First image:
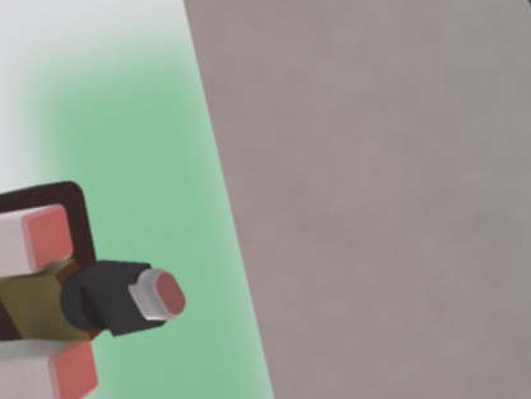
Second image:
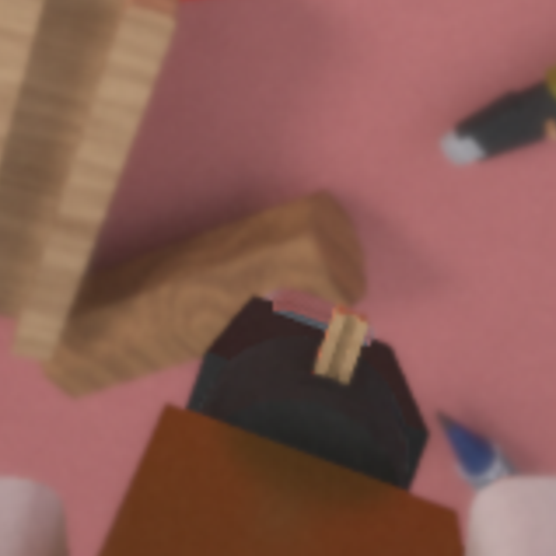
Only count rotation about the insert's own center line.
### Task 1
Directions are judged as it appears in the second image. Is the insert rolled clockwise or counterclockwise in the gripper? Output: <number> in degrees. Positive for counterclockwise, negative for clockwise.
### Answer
-19
